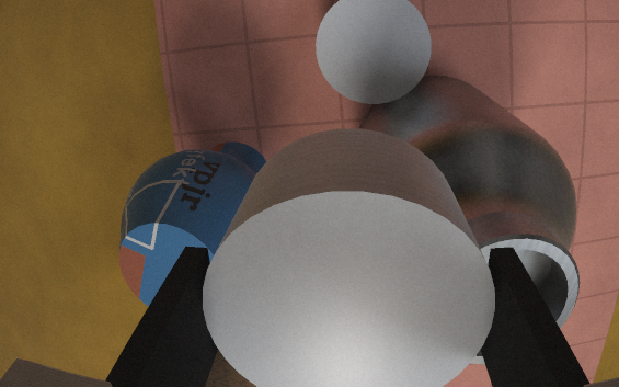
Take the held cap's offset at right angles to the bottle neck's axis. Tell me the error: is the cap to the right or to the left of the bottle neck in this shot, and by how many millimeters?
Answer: To the left, 31.4 millimeters
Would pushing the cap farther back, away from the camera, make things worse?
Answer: No
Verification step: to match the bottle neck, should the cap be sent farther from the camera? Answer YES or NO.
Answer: YES
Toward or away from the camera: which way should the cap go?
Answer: Away from the camera
